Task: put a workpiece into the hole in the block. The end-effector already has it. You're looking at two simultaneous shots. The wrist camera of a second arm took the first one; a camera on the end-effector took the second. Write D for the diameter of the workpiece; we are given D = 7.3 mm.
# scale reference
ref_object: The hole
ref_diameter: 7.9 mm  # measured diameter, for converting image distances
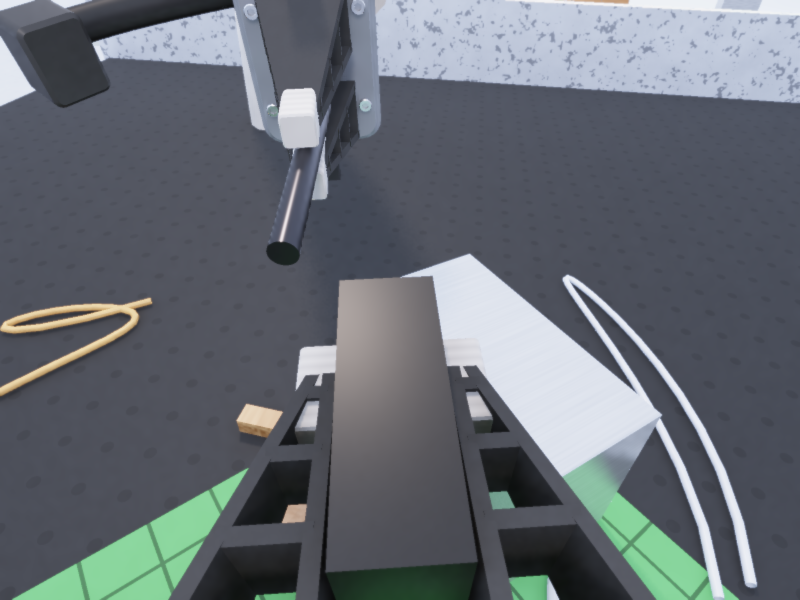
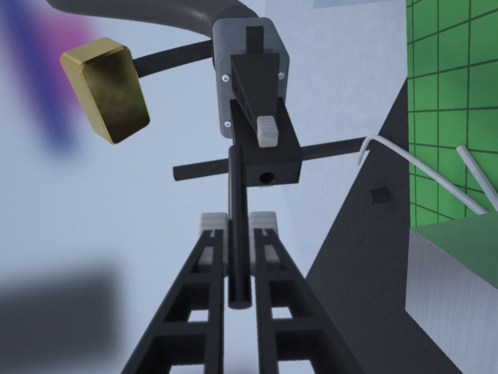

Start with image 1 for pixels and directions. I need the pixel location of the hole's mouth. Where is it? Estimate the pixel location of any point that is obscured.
(396, 317)

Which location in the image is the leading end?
(283, 253)

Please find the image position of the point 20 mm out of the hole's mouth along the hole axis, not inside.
(392, 262)

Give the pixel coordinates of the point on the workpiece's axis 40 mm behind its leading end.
(307, 153)

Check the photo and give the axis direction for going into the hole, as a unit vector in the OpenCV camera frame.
[0.06, 0.70, -0.72]

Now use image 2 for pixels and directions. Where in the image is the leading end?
(236, 150)

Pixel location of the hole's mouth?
(267, 178)

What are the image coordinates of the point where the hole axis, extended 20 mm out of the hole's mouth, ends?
(273, 207)

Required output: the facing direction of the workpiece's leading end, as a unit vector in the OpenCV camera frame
[-0.04, -0.76, 0.64]

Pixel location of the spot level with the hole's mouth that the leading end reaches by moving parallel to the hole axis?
(235, 141)

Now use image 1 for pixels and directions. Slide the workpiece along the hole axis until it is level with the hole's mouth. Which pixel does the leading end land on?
(279, 272)

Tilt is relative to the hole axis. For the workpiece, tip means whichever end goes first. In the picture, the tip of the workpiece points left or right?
left

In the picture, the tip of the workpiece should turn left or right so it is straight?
right

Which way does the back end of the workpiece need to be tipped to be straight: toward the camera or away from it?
The back end needs to be tipped away from the camera.

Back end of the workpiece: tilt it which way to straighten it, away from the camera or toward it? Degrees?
Away from the camera, 5°

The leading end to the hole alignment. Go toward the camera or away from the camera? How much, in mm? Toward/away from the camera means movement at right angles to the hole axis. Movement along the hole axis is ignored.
away, 12.3 mm

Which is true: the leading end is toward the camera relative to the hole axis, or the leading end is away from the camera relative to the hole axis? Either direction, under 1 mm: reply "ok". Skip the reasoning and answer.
toward

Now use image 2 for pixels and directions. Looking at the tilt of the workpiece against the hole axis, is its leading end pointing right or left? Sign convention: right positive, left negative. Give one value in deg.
5
